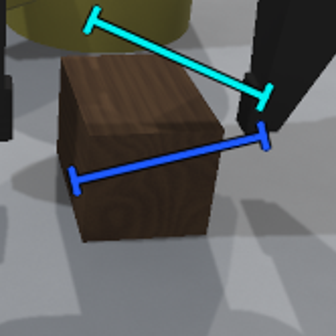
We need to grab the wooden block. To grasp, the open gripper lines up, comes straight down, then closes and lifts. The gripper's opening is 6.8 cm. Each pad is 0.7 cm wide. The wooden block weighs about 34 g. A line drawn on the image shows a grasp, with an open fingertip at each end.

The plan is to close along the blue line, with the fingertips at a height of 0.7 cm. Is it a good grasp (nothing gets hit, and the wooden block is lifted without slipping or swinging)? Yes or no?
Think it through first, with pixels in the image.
Open fingertips: (74, 181) and (263, 135)
Way in: a finger hits the wooden block at (79, 110).
Answer: No
